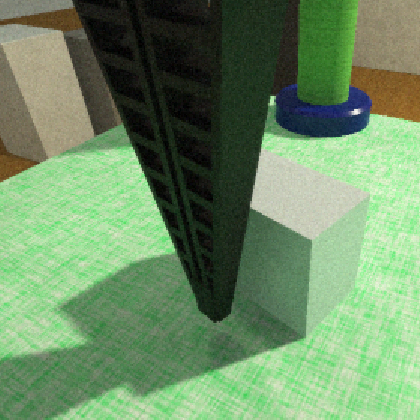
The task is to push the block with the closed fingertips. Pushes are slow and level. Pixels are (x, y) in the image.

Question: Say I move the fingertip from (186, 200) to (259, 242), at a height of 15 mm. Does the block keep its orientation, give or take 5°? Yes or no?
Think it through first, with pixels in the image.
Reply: In the image, it goes mostly right.
The center of mass is at (280, 235). Projected to the push's height, it's at (280, 256).
The push's line passes through the center of mass.
Pushing right, through the center of mass, slides it with almost no turn.
Answer: Yes
